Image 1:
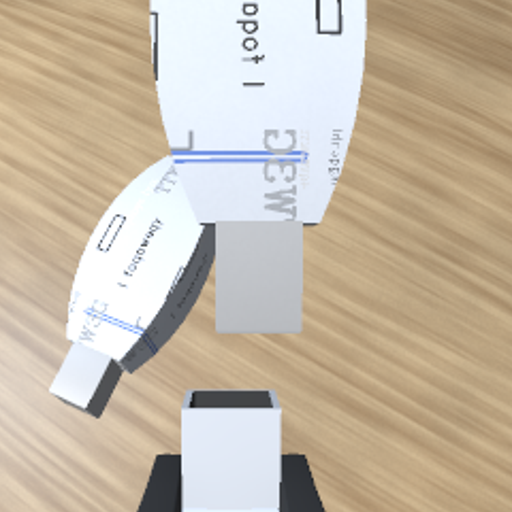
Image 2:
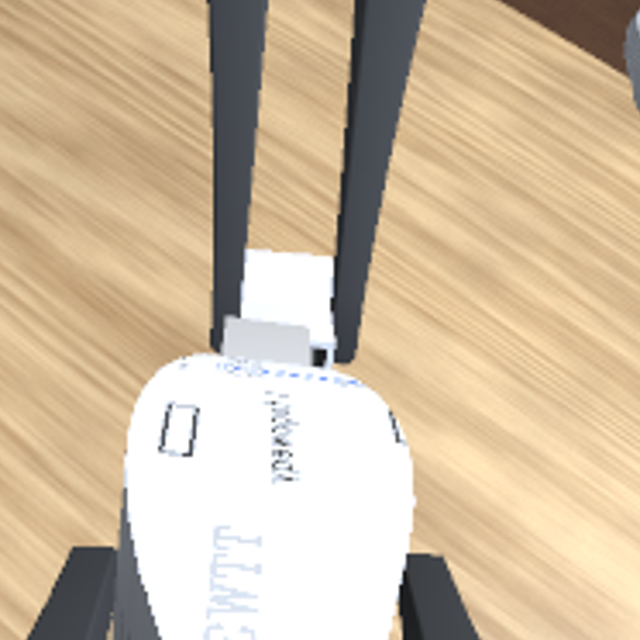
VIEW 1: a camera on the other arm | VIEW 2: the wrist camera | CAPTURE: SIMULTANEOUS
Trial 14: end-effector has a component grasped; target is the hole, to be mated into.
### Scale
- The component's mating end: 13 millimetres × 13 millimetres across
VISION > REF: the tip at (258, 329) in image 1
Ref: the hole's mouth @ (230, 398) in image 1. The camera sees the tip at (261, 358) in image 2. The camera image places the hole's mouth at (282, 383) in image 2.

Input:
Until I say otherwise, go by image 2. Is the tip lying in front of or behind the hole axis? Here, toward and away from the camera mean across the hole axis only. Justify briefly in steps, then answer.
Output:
Image 2: tip at (261, 358), hole at (282, 383)
Image 1: tip at (258, 329), hole at (230, 398)
Let g be the gap along the axis, d the offset away from image 2's camera, and s the offset to the right in image 2
s ≈ -3.4 mm
In image 2 it looks -4.0 mm out along the axis: 0.4 g + 0.92 d + 0.02 s = -4.0
In image 1 it looks 11.1 mm out along the axis: 0.98 g + 0.21 d - 0.02 s = 11.1
Solving: g = 13.4 mm, d = -10.1 mm
=> in front
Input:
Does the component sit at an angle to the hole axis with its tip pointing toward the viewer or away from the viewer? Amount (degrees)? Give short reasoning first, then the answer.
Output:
Tip at (261, 358)
50 mm back along its center line: (258, 519)
If it were straight, that would be at (258, 519)
The difference has a component of 0.0 px toward the viewer
At about 7.29 px/mm, that's 0.0 / 7.29 = 0.0 mm
Its back end leans asin(0.0 / 50) = 0° that way
=> 0°
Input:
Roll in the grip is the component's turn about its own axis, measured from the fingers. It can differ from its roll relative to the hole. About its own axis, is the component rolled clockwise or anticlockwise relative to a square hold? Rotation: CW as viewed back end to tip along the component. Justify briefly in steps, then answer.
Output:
Across its tip, its midline runs from (223, 353) to (300, 362)
Square in the fingers, that would run from (222, 357) to (300, 359)
So it's rolled about 6° clockwise
=> clockwise
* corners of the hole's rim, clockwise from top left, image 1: (194, 391), (266, 391), (270, 406), (191, 406)
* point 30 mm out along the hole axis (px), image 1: (230, 227)
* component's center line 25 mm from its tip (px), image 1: (258, 172)
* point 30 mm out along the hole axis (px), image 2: (284, 464)
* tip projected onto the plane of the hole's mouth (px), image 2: (262, 327)
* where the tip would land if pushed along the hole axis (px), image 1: (258, 411)
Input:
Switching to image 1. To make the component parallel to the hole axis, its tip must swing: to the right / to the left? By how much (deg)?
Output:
0°
